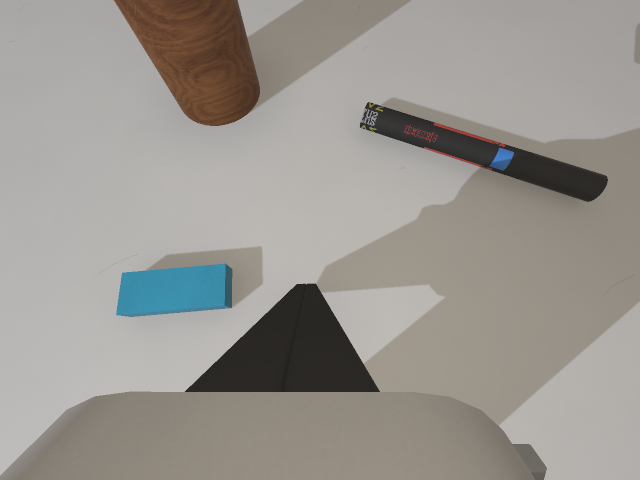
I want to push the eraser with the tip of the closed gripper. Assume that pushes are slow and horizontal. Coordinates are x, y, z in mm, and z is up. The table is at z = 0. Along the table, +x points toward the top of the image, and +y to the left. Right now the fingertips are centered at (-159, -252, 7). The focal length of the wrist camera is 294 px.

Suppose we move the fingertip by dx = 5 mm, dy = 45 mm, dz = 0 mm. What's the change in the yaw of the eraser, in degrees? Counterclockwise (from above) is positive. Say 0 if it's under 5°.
0
